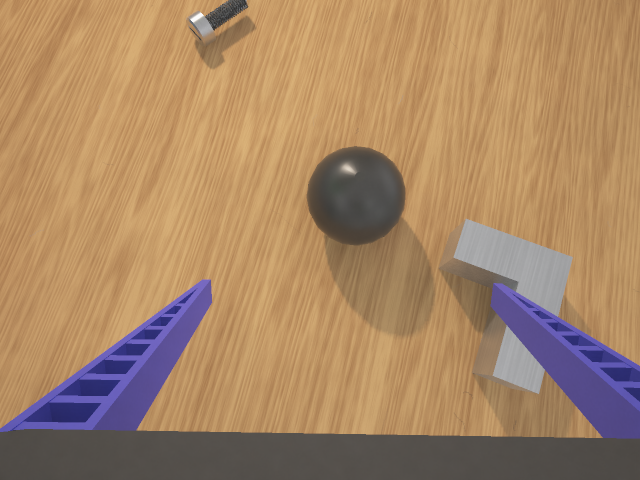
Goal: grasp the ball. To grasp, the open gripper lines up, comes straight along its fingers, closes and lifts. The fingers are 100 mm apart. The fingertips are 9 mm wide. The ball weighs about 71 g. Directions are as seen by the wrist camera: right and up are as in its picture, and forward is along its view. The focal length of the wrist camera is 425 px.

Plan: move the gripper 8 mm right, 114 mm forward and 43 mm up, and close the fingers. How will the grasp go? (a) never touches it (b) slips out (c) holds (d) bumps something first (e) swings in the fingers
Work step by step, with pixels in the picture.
Open fingertips: (270, 199) and (430, 201)
Their height above the table: 29 mm
Way in: clear.
The fingers overlap it by 30 mm from their tips.
Width at the pads: 60 mm
Once gripped, the pads press on it head-on.
Weight: about 71 g
Center of mass: (355, 196)
The pads can hold that.
Answer: c
